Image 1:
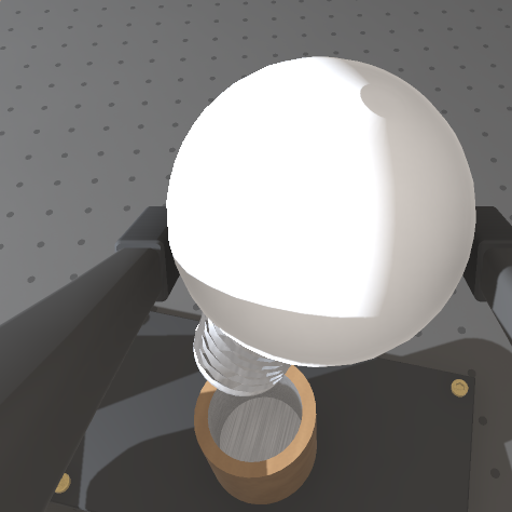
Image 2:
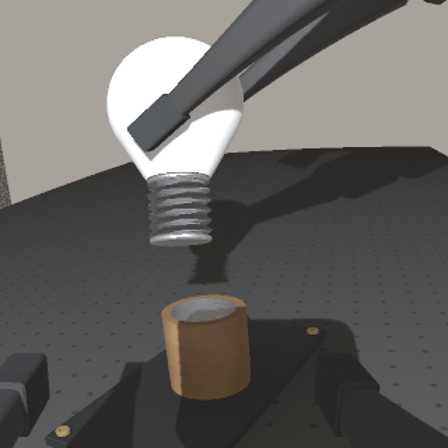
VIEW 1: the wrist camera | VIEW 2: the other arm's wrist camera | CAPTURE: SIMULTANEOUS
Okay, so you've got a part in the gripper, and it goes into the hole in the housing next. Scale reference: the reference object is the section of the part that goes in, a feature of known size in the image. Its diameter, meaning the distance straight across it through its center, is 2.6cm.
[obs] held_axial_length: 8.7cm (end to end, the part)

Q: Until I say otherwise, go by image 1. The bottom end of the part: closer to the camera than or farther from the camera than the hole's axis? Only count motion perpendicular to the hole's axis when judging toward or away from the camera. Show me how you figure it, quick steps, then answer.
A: Image 1: leading end at (241, 350), hole at (255, 411)
Image 2: leading end at (180, 242), hole at (203, 309)
Let g be the gap along the axis, d the offset away from image 1's camera, and s the offset to the right in image 1
s ≈ 0.4 mm
In image 1 it looks 15.5 mm out along the axis: 0.33 g + 0.94 d = 15.5
In image 2 it looks 27.5 mm out along the axis: 0.94 g + 0.01 d + 0.35 s = 27.5
Solving: g = 29.0 mm, d = 6.3 mm
So: Farther

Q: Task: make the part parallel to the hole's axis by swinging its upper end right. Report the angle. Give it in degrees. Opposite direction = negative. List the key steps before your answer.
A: Leading end at (241, 350)
50 mm back along its center line: (305, 238)
If it were straight, that would be at (214, 241)
The difference has a component of 89.2 px right
At about 5.11 px/mm, that's 89.2 / 5.11 = 17.5 mm
Its upper end leans asin(17.5 / 50) = 20° that way, so its leading end points left
So: -20
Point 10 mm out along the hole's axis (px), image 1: (252, 399)
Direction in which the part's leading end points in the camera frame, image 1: [-0.35, 0.63, 0.69]
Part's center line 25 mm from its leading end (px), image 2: (178, 181)
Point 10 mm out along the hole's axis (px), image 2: (201, 286)
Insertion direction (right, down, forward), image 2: [0.11, 0.91, 0.39]
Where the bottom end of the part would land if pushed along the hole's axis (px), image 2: (188, 310)
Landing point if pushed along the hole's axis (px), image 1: (251, 391)

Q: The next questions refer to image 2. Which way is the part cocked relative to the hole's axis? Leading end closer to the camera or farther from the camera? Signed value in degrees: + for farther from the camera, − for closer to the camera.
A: -20

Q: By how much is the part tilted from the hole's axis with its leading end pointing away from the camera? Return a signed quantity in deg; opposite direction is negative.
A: -20
